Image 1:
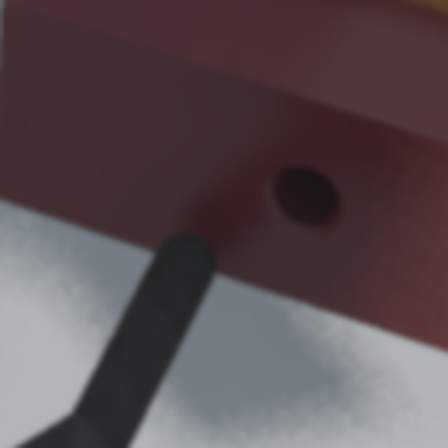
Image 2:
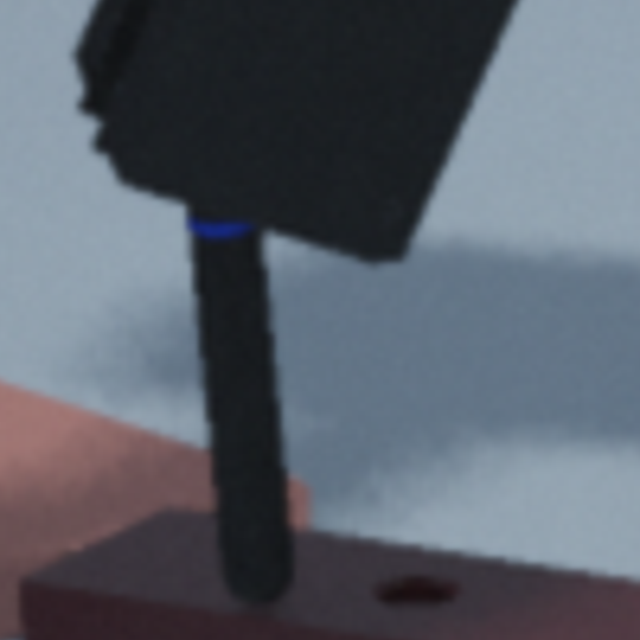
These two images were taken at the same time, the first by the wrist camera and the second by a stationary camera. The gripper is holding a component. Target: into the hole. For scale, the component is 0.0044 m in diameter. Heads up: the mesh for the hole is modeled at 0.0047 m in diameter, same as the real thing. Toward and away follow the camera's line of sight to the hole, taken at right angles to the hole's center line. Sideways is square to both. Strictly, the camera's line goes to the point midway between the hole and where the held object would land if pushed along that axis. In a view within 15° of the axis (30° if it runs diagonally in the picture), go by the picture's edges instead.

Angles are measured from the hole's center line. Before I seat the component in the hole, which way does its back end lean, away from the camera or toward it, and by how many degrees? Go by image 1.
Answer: Away from the camera, by 9.7 degrees.

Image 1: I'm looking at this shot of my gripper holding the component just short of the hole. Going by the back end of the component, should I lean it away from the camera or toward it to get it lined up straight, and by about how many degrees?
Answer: Toward the camera, 9.7°

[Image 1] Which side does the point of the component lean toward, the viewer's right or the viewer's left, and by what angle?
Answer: The viewer's left, 6.4°

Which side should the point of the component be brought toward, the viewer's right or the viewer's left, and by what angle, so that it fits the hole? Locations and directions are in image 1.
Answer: The viewer's right, 6.4°

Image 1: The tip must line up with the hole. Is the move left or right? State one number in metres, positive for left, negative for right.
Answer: -0.0042

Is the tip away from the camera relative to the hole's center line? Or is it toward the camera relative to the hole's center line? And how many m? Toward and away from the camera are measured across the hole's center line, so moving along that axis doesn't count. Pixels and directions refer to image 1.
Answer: 0.0081 m away

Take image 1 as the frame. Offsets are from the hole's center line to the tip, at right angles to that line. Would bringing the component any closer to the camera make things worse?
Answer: No
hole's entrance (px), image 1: (303, 200)
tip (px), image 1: (196, 243)
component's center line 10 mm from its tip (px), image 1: (140, 351)
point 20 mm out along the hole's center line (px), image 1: (182, 382)
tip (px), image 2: (261, 600)
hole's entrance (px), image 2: (415, 591)
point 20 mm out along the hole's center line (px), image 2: (409, 259)
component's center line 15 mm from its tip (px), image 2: (239, 369)
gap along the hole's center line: 0.0002 m
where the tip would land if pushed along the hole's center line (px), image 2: (261, 604)
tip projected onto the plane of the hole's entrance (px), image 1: (197, 241)

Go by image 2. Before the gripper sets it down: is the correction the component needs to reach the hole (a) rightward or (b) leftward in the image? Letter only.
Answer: a

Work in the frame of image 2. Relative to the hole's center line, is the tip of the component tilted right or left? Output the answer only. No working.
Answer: right

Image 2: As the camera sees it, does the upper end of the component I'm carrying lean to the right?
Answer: No
